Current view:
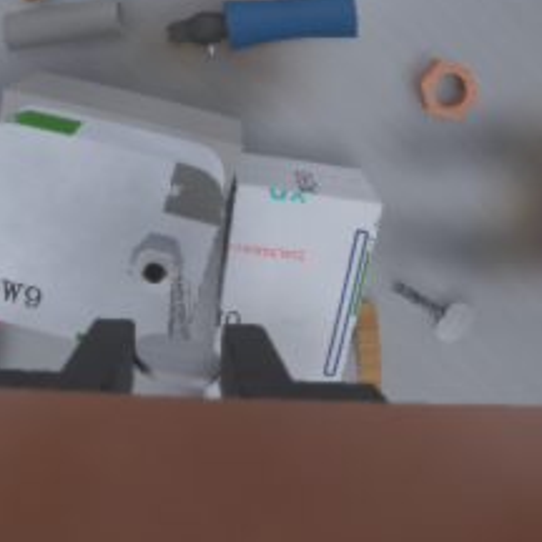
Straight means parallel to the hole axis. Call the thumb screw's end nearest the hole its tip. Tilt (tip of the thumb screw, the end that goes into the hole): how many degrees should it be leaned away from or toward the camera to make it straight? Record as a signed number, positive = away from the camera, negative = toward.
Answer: 5°

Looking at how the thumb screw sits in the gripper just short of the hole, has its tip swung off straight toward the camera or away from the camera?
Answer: Its tip has swung 5° toward the camera.

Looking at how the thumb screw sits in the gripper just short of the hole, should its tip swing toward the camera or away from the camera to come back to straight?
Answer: Its tip should swing 5° away from the camera.

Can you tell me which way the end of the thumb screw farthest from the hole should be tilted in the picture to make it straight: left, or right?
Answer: Left

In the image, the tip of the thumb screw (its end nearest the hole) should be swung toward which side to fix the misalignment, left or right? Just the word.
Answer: right

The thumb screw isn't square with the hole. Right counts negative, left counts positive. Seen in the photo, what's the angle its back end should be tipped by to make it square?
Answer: 4°

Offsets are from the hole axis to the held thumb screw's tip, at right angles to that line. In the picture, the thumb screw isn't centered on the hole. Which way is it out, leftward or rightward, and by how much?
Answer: Rightward, 7.2 mm

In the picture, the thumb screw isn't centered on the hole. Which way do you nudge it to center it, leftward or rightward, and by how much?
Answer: Leftward, 7.2 mm

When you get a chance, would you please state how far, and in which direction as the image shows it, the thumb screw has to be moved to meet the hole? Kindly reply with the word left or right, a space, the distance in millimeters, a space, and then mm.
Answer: left 7.2 mm
